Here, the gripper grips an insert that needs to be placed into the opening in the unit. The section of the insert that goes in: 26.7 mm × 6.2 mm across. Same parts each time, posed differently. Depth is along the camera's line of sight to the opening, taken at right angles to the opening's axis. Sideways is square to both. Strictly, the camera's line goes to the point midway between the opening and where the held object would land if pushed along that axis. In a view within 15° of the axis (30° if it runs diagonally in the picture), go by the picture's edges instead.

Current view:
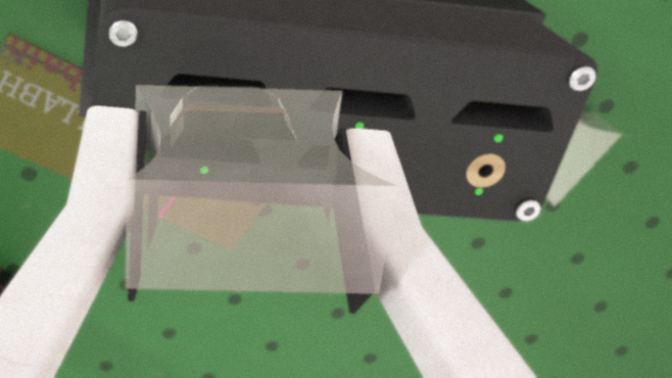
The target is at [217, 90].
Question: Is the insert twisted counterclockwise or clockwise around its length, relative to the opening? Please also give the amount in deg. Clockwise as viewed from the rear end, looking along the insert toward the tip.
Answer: Counterclockwise, 5 degrees
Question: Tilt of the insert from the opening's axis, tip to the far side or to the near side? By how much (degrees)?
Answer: Far side, 4 degrees
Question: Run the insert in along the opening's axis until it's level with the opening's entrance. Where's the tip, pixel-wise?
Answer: [224, 83]

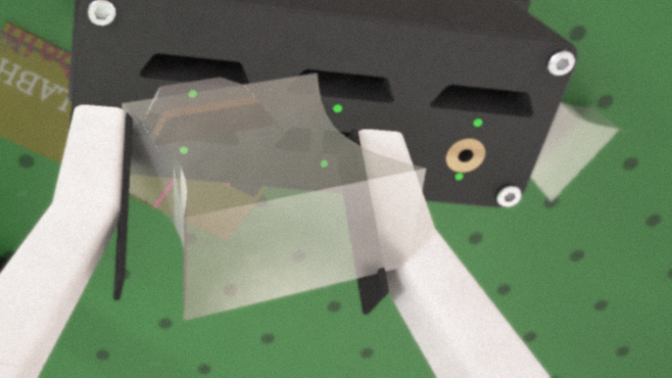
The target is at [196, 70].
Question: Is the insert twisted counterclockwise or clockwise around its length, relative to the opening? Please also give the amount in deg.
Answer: Counterclockwise, 8 degrees
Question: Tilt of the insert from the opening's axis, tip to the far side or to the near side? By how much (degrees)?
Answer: Near side, 3 degrees
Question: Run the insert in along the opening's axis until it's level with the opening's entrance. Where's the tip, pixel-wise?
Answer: [188, 69]

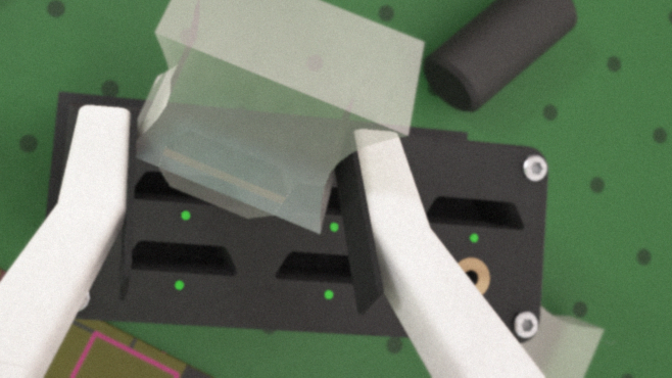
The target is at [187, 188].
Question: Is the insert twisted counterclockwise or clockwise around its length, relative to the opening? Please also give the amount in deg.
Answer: Clockwise, 20 degrees
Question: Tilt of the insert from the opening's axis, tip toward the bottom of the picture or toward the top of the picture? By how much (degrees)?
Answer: Down, 31 degrees
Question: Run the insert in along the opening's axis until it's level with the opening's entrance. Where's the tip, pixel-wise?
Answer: [203, 190]

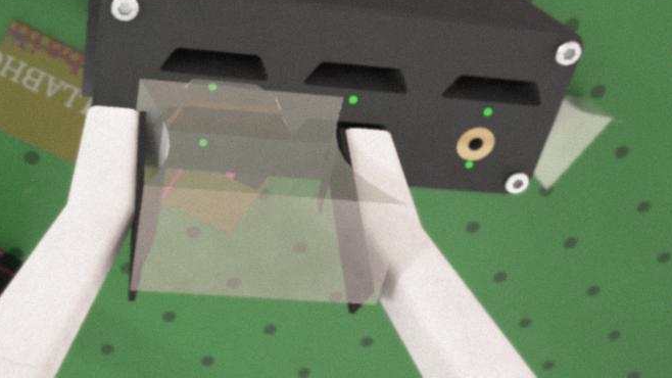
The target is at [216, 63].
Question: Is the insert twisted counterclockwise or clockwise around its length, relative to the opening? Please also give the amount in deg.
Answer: 0 degrees
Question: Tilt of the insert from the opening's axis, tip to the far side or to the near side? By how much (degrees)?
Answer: 0 degrees
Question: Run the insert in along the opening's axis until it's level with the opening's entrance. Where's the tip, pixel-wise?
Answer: [216, 63]

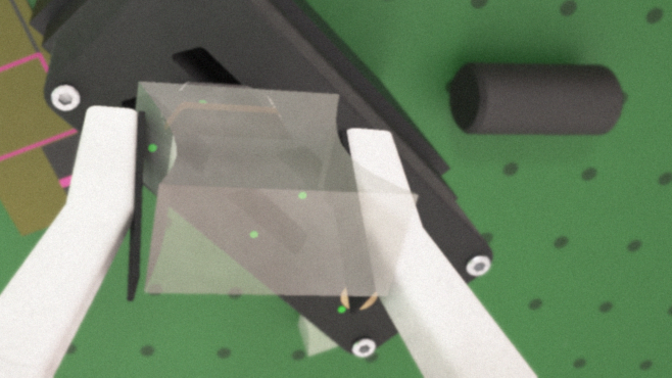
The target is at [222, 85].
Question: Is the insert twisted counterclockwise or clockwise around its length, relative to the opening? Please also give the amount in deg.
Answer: Counterclockwise, 39 degrees
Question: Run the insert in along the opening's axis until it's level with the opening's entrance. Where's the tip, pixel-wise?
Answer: [216, 91]

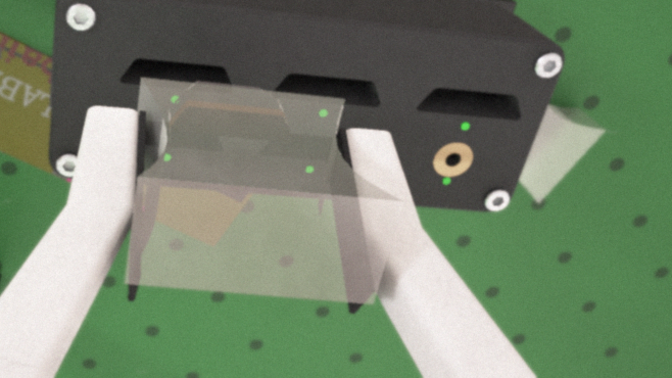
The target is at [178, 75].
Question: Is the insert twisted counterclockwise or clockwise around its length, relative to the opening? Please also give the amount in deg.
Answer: 0 degrees
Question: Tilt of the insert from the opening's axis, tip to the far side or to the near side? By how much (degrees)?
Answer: Far side, 2 degrees
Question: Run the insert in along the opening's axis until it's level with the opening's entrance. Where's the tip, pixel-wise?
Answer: [223, 80]

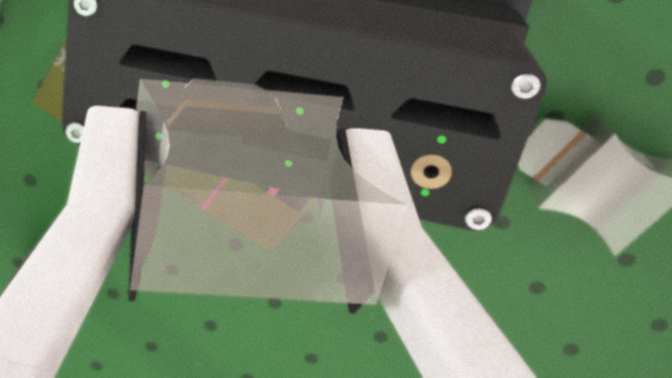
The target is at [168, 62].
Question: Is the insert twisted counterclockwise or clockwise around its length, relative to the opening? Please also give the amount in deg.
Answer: Clockwise, 1 degree
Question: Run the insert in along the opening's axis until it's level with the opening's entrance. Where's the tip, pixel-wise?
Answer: [238, 51]

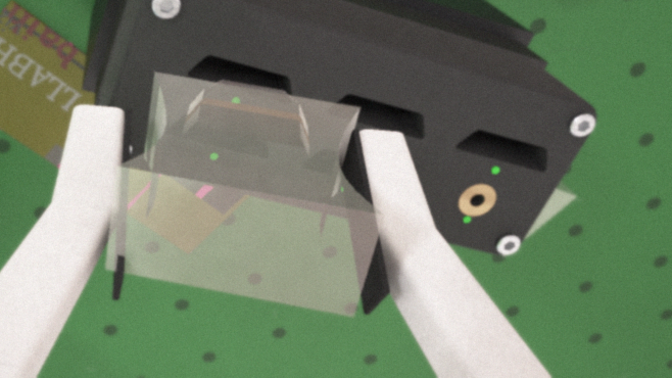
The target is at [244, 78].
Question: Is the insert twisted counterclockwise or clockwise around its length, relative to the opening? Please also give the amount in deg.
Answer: Counterclockwise, 11 degrees
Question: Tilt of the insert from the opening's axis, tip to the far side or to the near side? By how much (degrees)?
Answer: Far side, 5 degrees
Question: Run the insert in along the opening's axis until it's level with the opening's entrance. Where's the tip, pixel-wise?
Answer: [245, 77]
